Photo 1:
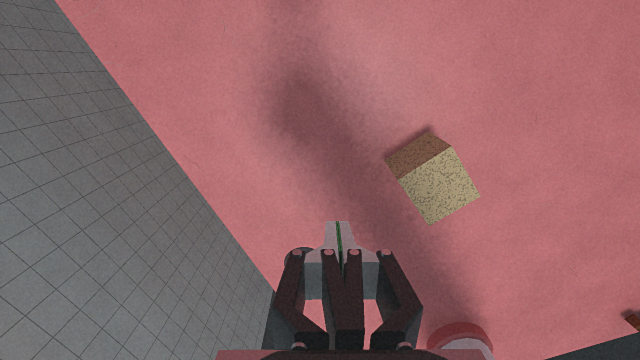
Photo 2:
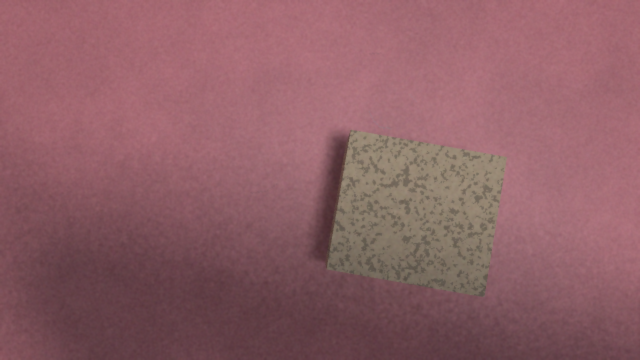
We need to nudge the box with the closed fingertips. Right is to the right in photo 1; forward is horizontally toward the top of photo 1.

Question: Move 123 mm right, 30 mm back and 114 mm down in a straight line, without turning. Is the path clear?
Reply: No.
